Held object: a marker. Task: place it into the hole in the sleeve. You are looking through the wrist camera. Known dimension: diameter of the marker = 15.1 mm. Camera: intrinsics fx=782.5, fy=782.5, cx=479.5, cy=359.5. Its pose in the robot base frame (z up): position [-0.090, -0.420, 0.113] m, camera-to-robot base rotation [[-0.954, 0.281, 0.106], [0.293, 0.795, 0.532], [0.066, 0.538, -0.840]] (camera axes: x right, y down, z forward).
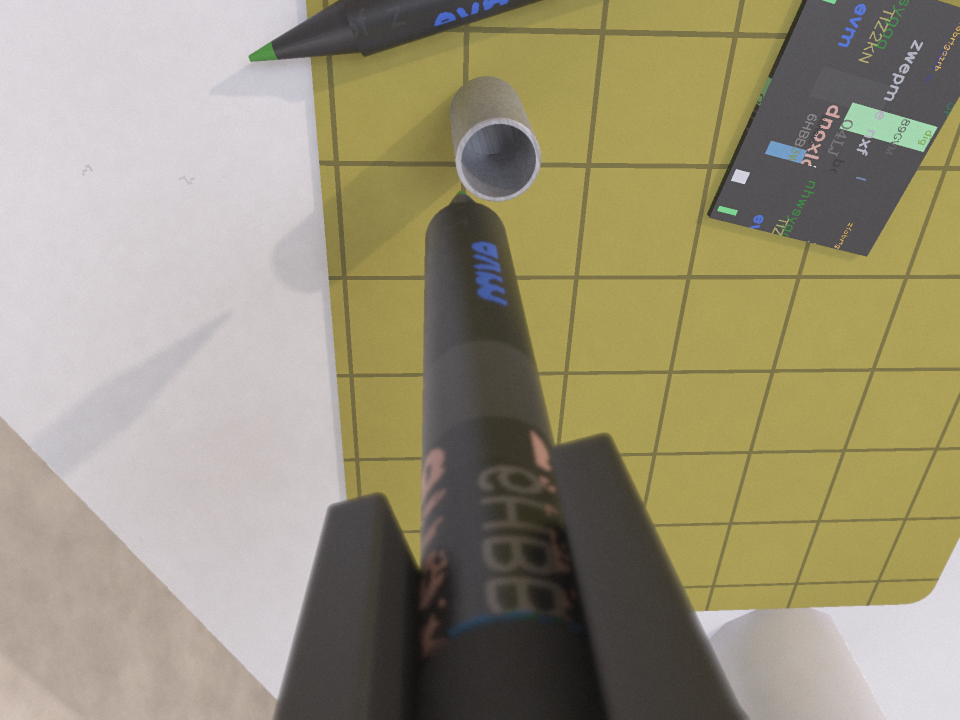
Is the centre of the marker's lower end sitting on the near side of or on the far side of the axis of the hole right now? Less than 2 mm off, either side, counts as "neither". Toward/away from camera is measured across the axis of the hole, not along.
neither
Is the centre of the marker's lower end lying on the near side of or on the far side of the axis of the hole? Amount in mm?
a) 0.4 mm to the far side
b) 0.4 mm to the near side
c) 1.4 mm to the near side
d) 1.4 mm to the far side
d
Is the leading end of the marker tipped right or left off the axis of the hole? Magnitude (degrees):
0°
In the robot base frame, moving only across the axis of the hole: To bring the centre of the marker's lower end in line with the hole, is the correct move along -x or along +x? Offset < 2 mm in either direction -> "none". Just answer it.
-x
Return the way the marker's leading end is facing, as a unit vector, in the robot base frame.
[0.00, 0.04, -1.00]
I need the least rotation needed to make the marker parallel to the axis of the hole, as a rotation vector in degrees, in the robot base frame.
[-2, 0, 0]
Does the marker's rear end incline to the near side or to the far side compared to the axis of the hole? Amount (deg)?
Near side, 2°
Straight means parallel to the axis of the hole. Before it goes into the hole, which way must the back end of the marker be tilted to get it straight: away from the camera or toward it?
The back end must be tilted 2° away from the camera.
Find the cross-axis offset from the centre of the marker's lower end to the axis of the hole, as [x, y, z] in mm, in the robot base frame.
[-9.5, -0.3, 0.0]
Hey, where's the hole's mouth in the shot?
[498, 161]
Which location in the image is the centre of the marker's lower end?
[461, 193]
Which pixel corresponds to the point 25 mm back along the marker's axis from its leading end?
[465, 236]
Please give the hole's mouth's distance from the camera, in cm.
18.1 cm
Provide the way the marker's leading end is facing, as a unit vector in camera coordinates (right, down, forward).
[-0.06, -0.50, 0.86]
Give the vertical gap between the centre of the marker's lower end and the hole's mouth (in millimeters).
11.3 mm
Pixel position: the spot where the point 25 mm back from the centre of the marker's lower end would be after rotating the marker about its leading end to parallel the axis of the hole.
[467, 241]
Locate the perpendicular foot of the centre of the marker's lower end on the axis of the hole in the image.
[503, 178]
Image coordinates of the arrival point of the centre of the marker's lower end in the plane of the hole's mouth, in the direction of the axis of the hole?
[458, 175]
